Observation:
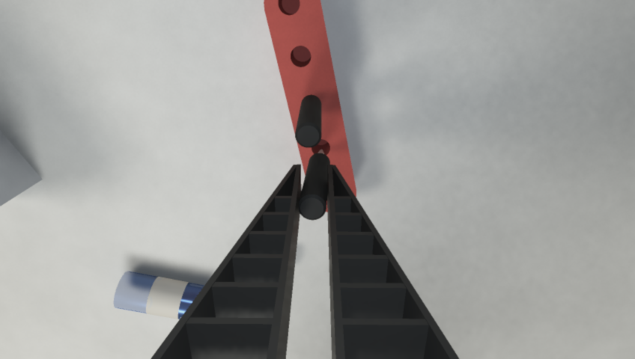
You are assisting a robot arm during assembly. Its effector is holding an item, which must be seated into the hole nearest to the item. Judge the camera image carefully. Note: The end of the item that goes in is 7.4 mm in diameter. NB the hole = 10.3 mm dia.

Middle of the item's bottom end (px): [321, 150]
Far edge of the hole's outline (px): [320, 156]
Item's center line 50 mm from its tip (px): [315, 185]
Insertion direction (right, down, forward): [0.00, -0.41, 0.91]
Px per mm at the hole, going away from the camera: 1.7
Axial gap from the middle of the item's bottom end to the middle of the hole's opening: 1.6 mm
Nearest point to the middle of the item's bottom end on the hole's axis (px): [320, 149]
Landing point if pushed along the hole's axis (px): [321, 149]

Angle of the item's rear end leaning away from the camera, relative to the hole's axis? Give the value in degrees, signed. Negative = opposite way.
-3

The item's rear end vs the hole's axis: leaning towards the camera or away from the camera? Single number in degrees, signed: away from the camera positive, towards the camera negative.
-3

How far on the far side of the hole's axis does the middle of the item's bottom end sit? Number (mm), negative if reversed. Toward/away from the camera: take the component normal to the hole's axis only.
0.9

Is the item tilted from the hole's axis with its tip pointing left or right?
Right
